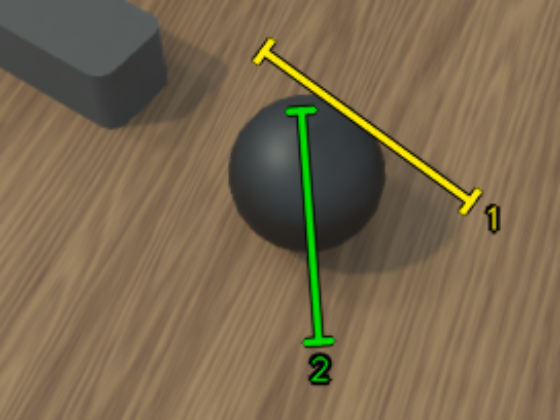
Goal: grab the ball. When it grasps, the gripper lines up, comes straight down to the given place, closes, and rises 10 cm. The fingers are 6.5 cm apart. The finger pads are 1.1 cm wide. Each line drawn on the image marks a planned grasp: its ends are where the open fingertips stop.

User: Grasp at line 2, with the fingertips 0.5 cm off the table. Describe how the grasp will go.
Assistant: It's held firmly, and lifts cleanly.
